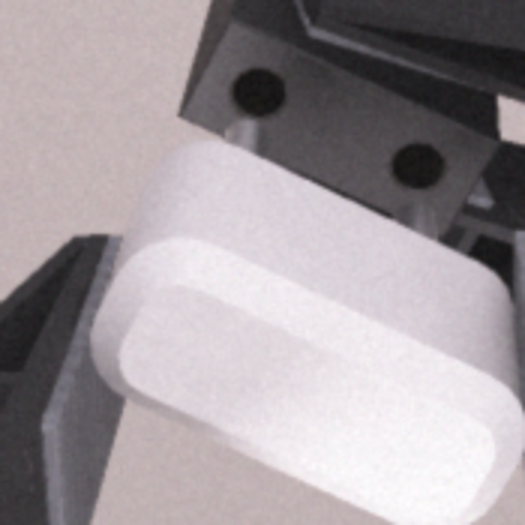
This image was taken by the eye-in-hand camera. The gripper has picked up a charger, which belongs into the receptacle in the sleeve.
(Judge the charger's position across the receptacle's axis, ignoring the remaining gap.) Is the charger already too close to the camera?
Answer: Yes
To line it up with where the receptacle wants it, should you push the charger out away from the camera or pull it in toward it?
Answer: Push out
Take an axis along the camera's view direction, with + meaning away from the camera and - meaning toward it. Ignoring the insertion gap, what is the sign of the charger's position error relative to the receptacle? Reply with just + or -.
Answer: -
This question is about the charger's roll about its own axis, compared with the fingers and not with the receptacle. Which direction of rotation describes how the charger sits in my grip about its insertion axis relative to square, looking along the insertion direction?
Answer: Clockwise
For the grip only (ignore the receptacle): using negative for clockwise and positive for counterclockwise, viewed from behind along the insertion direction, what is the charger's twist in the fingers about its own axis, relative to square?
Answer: -28.3°
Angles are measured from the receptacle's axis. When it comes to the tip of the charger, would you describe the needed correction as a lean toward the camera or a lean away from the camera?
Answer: Toward
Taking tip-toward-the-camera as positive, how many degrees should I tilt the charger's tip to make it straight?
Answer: 5.2 degrees
